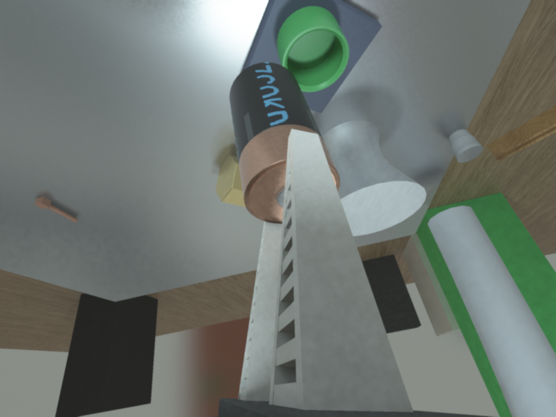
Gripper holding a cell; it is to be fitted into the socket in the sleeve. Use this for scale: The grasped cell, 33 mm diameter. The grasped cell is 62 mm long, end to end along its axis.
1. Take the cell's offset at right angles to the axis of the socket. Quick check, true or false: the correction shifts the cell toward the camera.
False

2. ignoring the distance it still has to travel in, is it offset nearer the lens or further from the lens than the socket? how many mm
nearer the lens, 22 mm

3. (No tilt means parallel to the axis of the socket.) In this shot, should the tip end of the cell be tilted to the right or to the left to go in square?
It should be tilted to the right.

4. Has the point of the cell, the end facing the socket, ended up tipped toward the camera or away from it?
Away from it

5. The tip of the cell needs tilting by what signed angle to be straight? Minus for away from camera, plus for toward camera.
+6°

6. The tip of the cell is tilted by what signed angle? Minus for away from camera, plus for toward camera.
-6°

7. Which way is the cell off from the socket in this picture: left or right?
left

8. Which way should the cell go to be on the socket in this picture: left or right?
right

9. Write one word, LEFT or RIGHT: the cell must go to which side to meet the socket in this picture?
RIGHT
